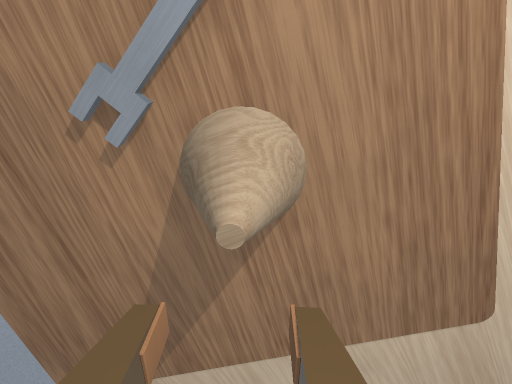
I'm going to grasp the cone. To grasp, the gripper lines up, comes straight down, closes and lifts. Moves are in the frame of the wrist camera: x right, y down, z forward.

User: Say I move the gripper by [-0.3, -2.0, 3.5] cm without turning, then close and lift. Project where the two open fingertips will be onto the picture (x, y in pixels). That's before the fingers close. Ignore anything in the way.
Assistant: [183, 234] and [271, 235]

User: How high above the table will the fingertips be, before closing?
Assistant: 7.7 cm

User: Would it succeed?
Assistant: Yes
